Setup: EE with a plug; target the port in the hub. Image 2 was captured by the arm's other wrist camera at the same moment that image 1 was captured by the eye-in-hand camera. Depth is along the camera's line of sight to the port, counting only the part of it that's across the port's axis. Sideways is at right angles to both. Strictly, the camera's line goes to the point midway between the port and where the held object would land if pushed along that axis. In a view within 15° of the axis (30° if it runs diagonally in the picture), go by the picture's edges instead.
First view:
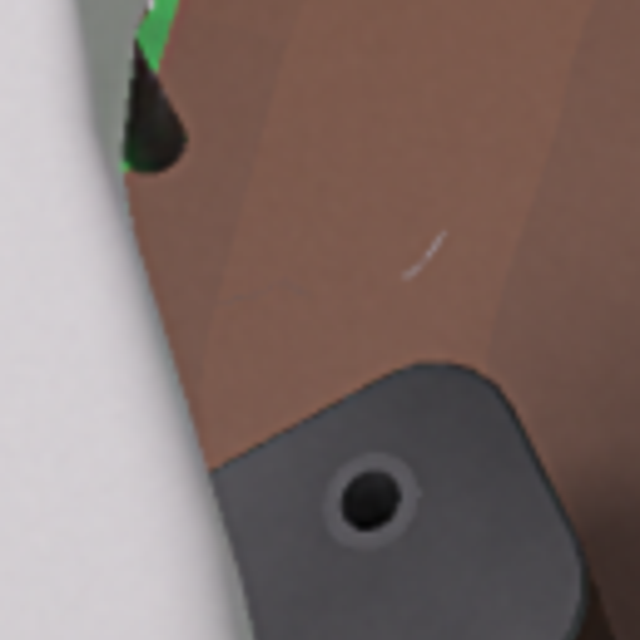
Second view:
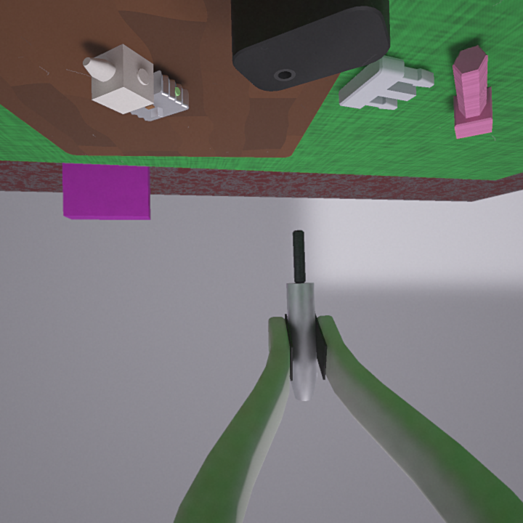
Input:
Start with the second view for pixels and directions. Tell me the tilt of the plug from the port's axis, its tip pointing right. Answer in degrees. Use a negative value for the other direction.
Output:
0
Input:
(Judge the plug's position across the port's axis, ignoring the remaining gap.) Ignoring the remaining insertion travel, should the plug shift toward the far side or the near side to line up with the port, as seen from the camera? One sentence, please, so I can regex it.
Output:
It should shift toward the near side.
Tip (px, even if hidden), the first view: [157, 150]
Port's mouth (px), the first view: [370, 500]
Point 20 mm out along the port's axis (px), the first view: [316, 397]
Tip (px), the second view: [298, 230]
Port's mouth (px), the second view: [284, 75]
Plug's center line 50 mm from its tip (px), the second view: [303, 377]
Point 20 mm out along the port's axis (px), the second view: [286, 134]
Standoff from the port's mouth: 52.3 mm
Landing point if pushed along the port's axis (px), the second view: [294, 78]
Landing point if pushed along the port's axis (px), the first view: [330, 469]
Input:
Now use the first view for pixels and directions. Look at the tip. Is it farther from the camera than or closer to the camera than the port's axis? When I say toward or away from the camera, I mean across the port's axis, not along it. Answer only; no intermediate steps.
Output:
Farther
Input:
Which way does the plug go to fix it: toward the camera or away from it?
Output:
Toward the camera, 4.0 mm.
